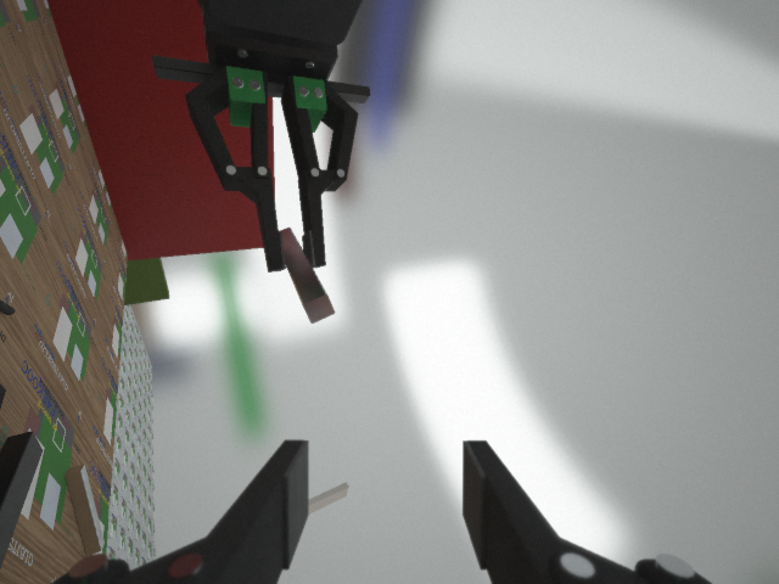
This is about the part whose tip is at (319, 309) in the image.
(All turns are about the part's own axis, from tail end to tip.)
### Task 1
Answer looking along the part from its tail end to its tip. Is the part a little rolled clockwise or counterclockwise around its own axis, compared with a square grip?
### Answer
clockwise

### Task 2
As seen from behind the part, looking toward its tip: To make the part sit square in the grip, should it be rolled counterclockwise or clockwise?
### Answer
counterclockwise

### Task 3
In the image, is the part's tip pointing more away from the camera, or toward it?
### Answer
toward
